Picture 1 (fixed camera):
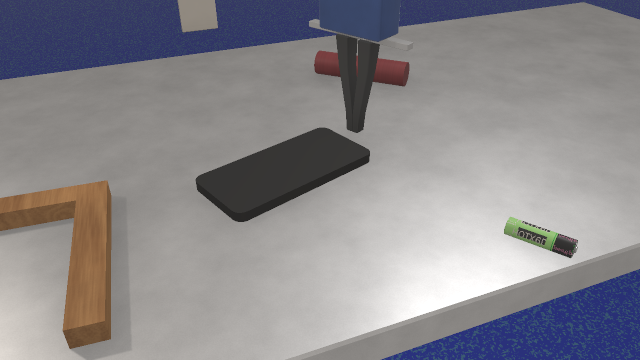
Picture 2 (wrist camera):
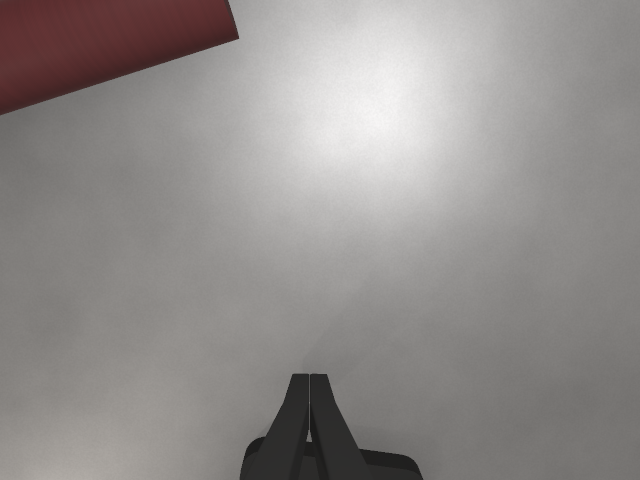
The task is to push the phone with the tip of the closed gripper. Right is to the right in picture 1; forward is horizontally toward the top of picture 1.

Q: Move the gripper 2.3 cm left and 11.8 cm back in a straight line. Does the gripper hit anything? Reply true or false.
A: true
